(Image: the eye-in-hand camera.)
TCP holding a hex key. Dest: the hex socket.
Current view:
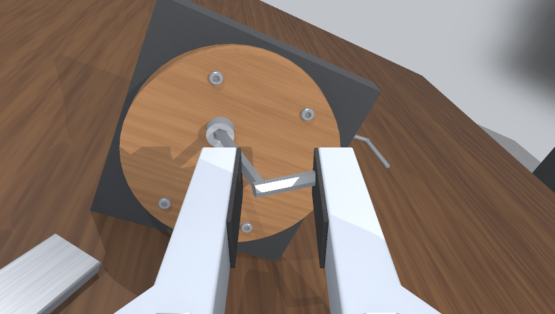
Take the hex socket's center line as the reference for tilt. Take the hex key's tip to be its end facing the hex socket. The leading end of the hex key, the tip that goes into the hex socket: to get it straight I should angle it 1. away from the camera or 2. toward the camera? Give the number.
2
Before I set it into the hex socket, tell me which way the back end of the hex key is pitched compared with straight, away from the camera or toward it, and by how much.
Toward the camera by 9°
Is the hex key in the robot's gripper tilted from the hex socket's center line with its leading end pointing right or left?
left
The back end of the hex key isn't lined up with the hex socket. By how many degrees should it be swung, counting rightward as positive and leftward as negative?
-14°
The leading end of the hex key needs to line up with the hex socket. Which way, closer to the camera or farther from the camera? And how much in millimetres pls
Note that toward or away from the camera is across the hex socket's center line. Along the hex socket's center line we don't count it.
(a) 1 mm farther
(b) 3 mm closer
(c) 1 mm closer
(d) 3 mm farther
a
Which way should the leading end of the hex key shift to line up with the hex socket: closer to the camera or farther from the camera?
farther
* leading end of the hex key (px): (221, 134)
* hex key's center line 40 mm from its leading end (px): (260, 186)
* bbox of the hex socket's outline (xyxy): [213, 129, 226, 141]
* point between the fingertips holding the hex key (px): (277, 170)
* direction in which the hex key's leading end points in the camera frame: [-0.35, -0.36, 0.86]
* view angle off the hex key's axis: 23 degrees
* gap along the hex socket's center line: 2 mm
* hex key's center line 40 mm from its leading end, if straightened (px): (219, 210)
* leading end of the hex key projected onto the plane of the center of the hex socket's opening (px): (221, 132)
